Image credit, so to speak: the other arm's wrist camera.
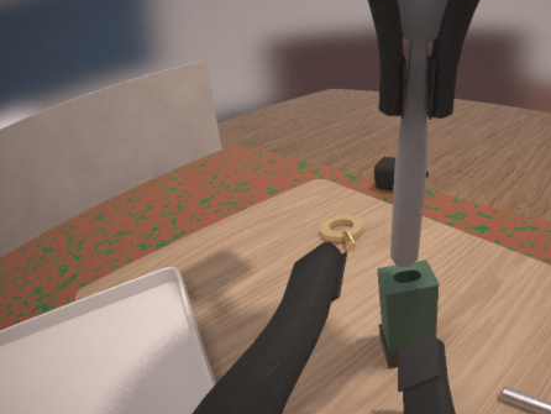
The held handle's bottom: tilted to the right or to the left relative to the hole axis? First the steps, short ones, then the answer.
Bottom at (403, 263)
50 mm back along its center line: (411, 154)
If it were straight, that would be at (400, 152)
The difference has a component of 11.4 px to the right
At about 2.76 px/mm, that's 11.4 / 2.76 = 4.1 mm
Its tail end leans asin(4.1 / 50) = 5° that way, so its bottom points to the left
=> left
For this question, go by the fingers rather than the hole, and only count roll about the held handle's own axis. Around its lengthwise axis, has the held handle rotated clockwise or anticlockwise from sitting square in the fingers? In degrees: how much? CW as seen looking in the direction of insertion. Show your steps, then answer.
Across its bottom, its midline runs from (395, 263) to (411, 263)
Square in the fingers, that would run from (395, 263) to (411, 263)
So it's rolled about 0°
=> 0°
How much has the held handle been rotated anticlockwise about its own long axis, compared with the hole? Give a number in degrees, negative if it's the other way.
-12
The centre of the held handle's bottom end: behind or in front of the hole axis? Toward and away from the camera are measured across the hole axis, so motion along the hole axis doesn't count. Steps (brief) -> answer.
Bottom at (403, 263), hole at (407, 276)
Gap along the axis ≈ 10.4 mm
Pushed straight in, it lands at (404, 282)
Its miss has a component of 6.1 px toward the viewer
Scale that way ≈ 1.39 px/mm
Offset = 6.1 / 1.39 = 4.4 mm
=> in front
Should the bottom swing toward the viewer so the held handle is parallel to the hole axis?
yes
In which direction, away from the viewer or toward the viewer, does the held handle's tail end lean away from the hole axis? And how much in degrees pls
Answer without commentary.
2° toward
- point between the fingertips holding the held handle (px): (414, 112)
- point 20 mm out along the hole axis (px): (406, 239)
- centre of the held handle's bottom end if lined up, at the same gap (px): (406, 257)
